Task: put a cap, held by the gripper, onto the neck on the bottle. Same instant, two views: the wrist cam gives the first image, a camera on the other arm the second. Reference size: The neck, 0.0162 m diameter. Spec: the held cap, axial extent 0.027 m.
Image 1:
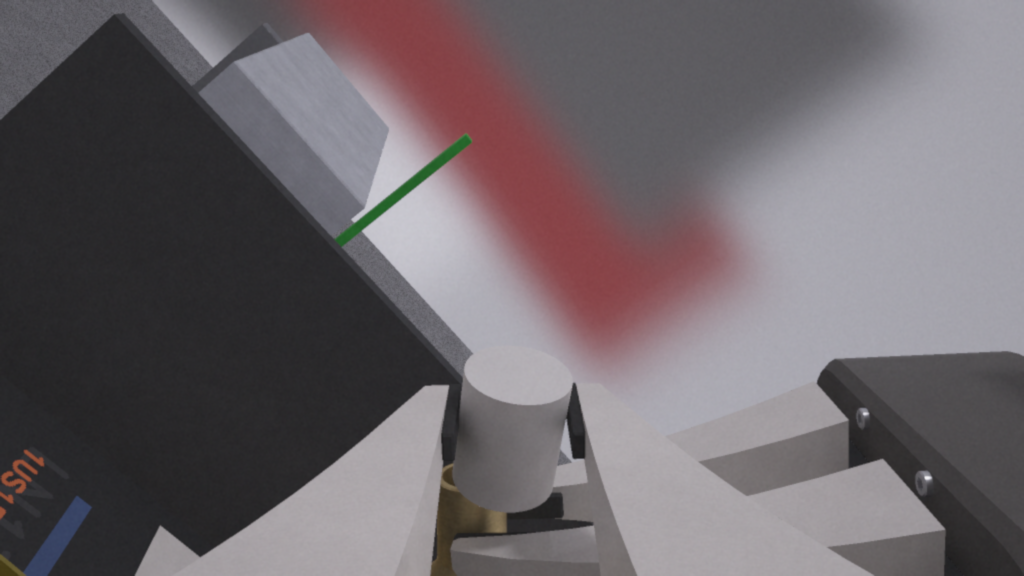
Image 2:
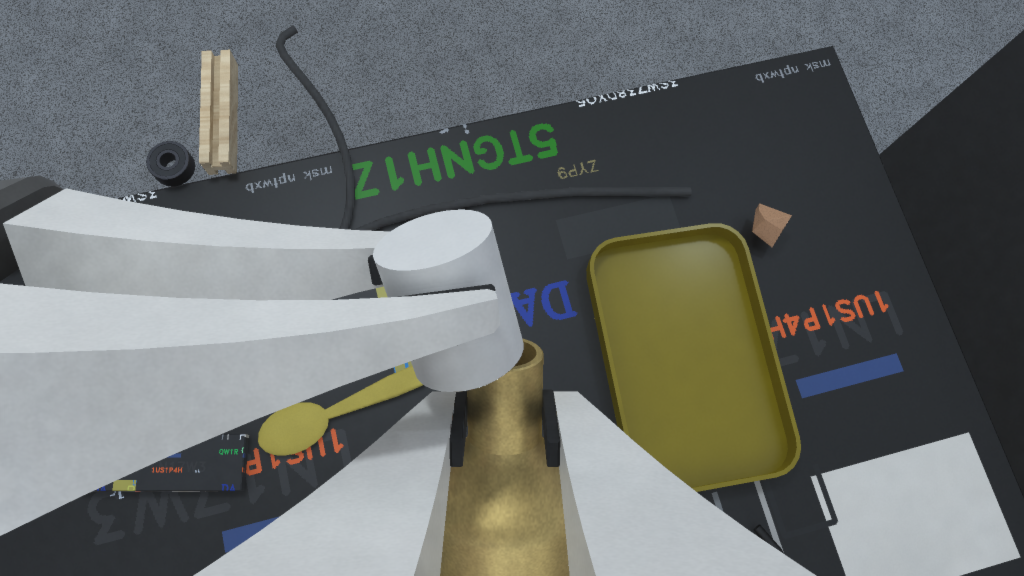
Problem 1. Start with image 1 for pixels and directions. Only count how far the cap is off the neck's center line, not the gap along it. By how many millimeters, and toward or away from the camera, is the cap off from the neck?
8.1 mm toward the camera.

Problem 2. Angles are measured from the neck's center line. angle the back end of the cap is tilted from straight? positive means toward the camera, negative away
+14°

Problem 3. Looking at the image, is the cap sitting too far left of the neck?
No

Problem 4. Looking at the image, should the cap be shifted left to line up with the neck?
Yes

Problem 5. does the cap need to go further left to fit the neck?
yes

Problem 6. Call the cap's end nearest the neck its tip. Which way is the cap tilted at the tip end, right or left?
Left

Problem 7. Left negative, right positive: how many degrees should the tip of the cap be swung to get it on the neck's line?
7°
